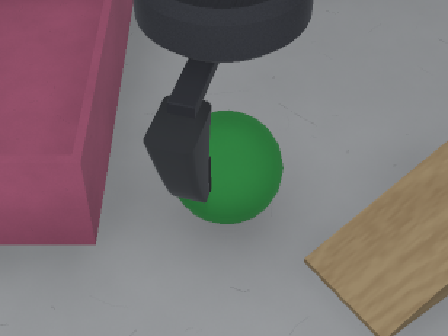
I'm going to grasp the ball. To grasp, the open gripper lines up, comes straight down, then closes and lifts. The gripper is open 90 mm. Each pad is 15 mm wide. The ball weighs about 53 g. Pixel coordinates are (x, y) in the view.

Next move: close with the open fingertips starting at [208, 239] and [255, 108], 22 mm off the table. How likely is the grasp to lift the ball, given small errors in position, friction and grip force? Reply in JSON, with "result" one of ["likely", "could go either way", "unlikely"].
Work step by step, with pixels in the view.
Way in: clear.
The fingers overlap it by 33 mm from their tips.
Width at the pads: 54 mm
Once gripped, the pads press on it head-on.
Weight: about 53 g
Center of mass: [226, 166], 3 mm horizontally from the middle of where it's gripped
The pads can hold that.
Answer: {"result": "likely"}
